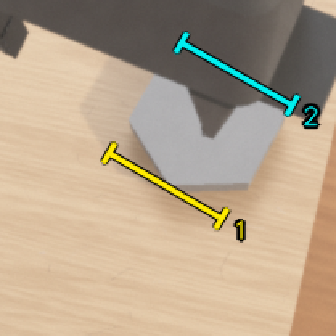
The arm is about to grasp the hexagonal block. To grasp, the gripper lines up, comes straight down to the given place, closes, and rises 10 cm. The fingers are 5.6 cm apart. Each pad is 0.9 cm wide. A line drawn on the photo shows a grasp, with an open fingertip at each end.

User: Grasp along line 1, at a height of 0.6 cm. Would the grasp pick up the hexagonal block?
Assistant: No.
